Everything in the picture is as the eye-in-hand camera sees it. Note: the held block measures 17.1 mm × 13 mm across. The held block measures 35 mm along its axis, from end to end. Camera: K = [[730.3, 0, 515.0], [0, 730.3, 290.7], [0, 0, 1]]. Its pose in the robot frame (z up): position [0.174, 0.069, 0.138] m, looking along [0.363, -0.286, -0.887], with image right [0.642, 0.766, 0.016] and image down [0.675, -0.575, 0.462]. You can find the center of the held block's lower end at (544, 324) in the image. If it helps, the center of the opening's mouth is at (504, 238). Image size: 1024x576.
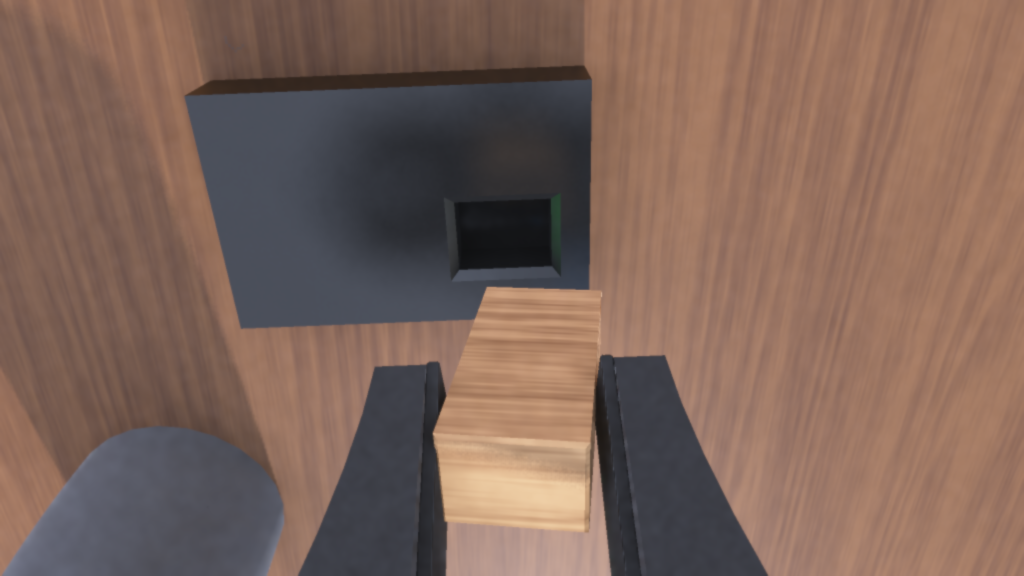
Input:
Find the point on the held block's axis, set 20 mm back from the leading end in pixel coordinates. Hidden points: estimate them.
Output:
(528, 403)
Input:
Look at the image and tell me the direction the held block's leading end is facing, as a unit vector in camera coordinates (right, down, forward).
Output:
[0.14, -0.47, 0.87]
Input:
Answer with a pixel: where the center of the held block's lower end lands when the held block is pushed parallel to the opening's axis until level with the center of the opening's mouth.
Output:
(536, 248)
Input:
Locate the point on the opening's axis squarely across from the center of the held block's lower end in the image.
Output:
(504, 313)
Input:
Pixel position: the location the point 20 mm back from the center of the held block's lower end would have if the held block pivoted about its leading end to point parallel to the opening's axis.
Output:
(552, 402)
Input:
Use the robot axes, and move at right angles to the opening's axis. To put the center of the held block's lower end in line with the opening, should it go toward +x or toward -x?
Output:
-x
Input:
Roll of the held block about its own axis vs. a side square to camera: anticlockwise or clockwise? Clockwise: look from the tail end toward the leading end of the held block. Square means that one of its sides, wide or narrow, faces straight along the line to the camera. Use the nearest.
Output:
Anticlockwise
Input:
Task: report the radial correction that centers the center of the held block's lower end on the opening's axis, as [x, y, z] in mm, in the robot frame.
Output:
[-5.6, -3.3, 0.0]
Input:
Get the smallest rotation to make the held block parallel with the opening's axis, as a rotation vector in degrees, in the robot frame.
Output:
[-7, 5, 0]
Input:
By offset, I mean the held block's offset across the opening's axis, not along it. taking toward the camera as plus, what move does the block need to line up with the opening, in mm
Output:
+2.5 mm
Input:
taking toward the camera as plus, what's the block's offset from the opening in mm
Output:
-2.5 mm
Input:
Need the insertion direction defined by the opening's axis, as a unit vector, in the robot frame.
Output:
[0.00, 0.00, -1.00]
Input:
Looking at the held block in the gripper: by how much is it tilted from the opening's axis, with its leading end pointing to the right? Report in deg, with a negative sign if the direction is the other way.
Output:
+9
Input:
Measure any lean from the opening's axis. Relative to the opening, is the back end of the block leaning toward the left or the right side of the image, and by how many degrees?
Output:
Toward the left side, 9 degrees
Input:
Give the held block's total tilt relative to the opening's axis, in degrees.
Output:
9
